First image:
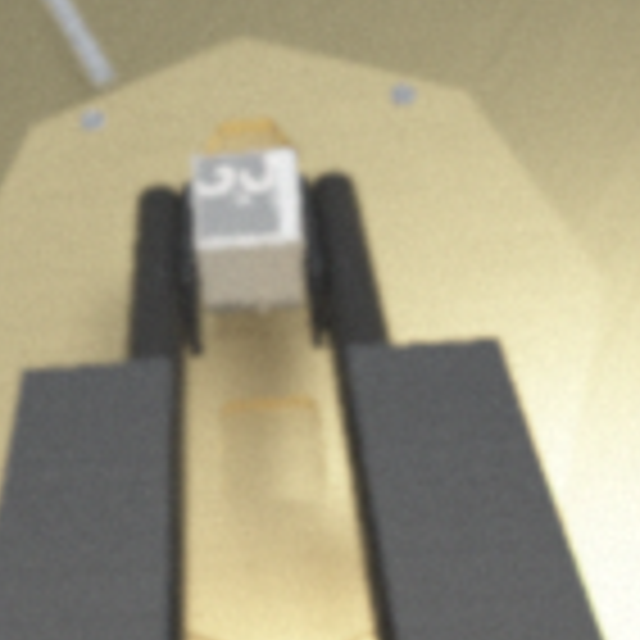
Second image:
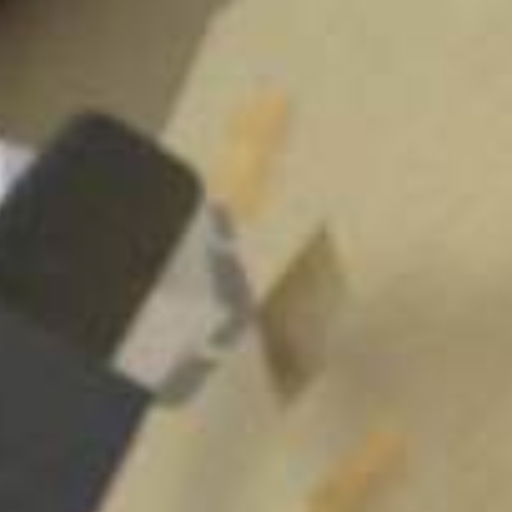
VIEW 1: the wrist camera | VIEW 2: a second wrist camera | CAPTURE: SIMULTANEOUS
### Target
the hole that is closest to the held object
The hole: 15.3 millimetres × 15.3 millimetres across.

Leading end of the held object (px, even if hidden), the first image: (251, 270)
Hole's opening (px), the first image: (259, 292)
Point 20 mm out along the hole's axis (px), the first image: (256, 237)
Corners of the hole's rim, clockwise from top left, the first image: (211, 255), (301, 248), (310, 332), (216, 339)
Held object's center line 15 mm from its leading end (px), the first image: (248, 225)
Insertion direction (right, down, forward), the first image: [0.09, 0.49, 0.87]
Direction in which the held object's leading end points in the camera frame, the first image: [0.09, 0.49, 0.87]
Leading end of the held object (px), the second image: (211, 309)
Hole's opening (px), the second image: (303, 317)
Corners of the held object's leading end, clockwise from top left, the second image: (231, 220), (257, 314), (190, 399), (169, 304)
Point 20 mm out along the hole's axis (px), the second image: (121, 276)
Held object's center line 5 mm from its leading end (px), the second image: (164, 298)
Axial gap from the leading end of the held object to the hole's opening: 10.2 mm
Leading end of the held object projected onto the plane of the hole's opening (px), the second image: (298, 328)
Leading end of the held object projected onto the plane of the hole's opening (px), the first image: (253, 296)
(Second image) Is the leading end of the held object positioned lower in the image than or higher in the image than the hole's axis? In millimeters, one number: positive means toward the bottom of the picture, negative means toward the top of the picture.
1.2
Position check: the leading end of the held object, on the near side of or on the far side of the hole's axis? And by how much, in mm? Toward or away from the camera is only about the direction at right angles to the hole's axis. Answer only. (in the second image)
0.3 mm to the far side
